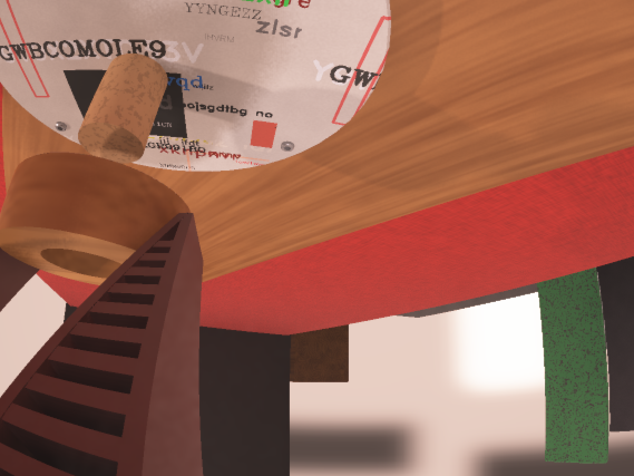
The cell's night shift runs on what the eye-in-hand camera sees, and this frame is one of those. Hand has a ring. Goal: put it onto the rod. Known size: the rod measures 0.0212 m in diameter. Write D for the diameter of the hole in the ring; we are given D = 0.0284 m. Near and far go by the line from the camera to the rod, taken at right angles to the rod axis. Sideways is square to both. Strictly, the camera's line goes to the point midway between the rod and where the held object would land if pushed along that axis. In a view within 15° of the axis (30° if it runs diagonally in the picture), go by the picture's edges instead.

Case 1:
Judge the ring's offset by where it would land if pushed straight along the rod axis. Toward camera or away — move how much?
7.4 mm toward the camera.

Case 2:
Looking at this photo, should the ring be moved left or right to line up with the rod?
It should be moved left.

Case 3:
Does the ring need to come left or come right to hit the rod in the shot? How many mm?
Left, 2.6 mm

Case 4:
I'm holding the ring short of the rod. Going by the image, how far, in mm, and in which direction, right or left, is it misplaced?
2.6 mm, right
